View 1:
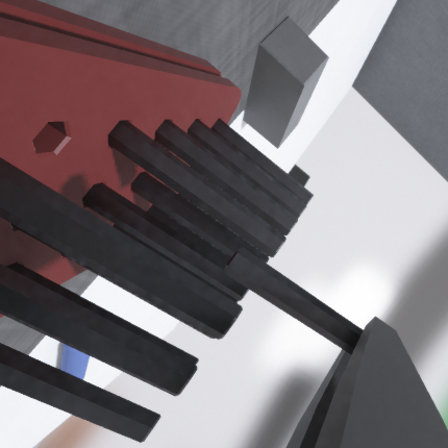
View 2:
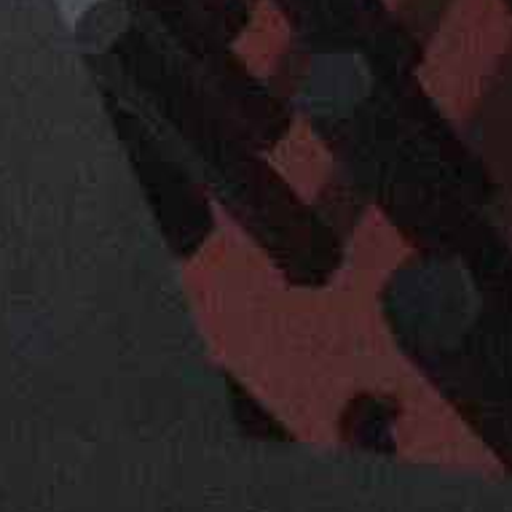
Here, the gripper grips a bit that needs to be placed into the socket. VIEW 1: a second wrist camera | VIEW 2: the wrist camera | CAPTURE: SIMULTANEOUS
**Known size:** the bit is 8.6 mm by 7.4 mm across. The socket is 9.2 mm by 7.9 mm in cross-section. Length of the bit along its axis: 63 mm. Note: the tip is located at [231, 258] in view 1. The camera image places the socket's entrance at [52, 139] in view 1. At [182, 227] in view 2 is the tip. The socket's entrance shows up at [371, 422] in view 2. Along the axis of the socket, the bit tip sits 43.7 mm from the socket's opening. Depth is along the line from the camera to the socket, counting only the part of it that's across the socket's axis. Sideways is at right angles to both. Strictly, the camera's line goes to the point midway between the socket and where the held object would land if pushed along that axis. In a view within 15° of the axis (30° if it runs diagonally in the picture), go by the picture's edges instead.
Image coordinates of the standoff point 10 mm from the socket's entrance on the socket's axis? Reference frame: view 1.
[100, 170]
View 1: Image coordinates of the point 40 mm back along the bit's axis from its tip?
[349, 336]
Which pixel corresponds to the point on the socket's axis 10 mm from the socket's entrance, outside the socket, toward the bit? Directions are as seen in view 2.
[331, 382]
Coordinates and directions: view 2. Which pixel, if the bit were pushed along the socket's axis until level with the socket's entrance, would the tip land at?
[372, 421]
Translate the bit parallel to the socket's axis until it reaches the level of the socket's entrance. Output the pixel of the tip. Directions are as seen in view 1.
[52, 140]
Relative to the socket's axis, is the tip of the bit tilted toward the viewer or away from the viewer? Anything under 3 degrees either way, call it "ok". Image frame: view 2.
ok
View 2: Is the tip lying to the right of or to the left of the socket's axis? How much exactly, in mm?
0 mm
